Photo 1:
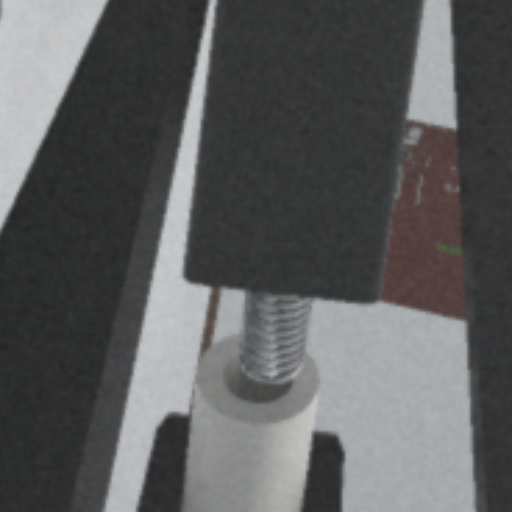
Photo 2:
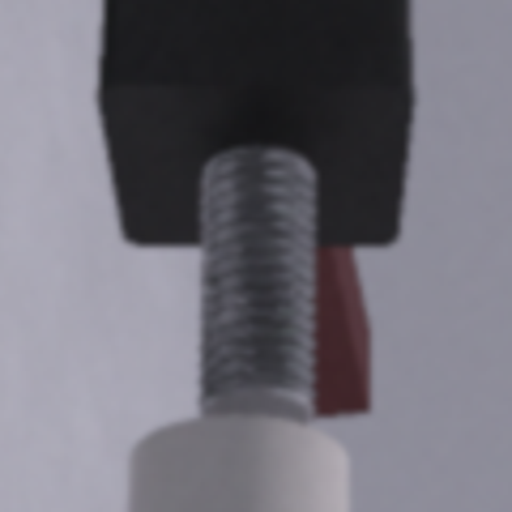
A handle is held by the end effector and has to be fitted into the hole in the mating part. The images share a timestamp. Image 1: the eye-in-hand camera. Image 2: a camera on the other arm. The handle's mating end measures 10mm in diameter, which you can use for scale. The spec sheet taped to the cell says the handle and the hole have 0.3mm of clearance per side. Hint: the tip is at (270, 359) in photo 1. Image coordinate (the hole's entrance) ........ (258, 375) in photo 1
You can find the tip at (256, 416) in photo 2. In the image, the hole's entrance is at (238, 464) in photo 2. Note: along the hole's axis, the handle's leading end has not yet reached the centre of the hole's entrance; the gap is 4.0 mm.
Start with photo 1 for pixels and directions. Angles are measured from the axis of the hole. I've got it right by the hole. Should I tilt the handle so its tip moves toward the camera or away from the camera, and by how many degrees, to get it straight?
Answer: Tip toward the camera, 3°

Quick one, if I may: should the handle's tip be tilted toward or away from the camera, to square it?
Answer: Toward

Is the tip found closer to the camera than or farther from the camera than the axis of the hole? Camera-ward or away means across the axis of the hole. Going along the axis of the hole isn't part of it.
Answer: Closer

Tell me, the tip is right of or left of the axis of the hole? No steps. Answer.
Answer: Right
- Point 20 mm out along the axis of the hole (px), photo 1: (273, 260)
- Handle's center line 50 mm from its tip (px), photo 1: (311, 61)
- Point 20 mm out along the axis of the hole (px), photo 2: (240, 258)
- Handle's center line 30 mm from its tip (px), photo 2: (259, 108)
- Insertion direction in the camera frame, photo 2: [0.00, 0.93, -0.38]
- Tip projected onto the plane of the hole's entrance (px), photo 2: (255, 459)
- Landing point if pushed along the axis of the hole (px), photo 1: (267, 381)
